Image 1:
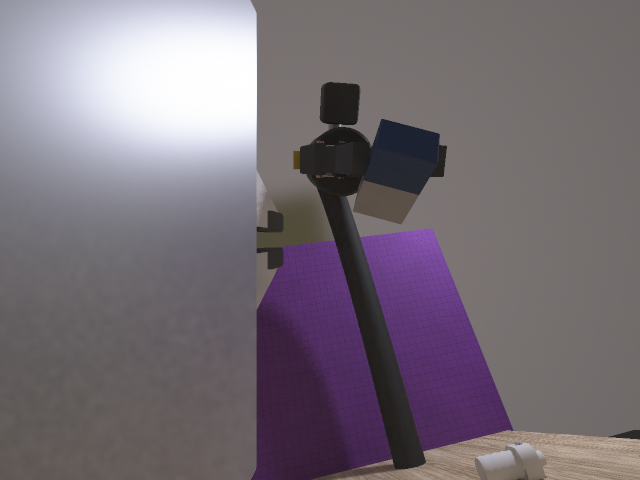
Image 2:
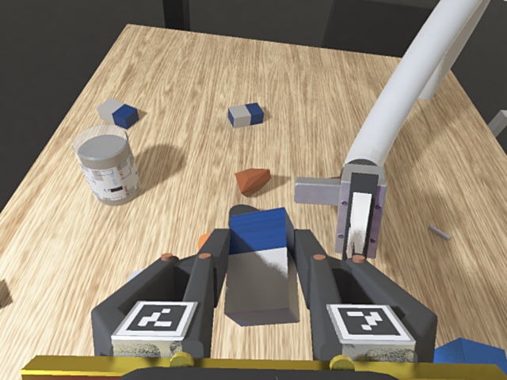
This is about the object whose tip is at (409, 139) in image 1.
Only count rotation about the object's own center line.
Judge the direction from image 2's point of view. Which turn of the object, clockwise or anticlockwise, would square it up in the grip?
clockwise
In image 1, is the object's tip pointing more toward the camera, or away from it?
toward
